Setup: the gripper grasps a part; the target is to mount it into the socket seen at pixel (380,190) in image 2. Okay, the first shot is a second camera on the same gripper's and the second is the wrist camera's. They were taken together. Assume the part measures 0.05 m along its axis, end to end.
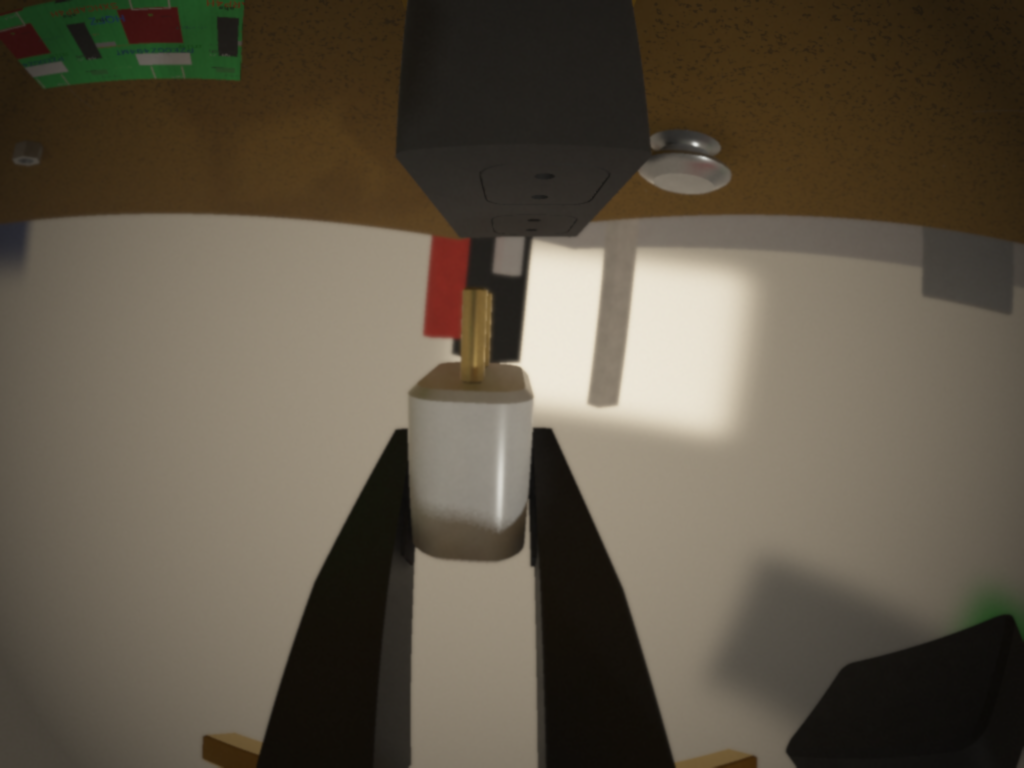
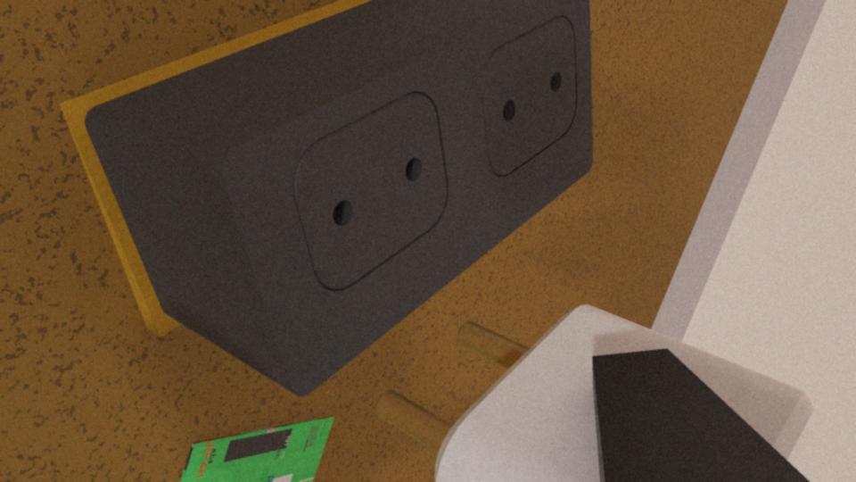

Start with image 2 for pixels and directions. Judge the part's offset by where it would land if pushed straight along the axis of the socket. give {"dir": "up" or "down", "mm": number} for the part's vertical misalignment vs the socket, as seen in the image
{"dir": "down", "mm": 24.8}

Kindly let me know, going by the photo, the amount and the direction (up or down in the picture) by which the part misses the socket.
Down, 24.8 mm

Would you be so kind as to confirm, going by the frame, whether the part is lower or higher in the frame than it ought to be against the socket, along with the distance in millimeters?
Lower, 24.8 mm

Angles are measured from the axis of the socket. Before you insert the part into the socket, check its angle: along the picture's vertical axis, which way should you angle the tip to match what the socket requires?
Down

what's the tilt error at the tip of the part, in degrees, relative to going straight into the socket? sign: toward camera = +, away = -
+2°

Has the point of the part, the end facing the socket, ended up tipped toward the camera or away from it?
Toward the camera

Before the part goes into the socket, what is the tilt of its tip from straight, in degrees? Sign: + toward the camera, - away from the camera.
+2°

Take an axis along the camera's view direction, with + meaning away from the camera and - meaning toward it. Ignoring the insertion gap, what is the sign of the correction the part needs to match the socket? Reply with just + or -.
+

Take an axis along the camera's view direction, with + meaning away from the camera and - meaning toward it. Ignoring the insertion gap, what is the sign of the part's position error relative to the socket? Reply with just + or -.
-

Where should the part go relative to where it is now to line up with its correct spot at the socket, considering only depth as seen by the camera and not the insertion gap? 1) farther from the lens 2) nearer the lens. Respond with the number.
1
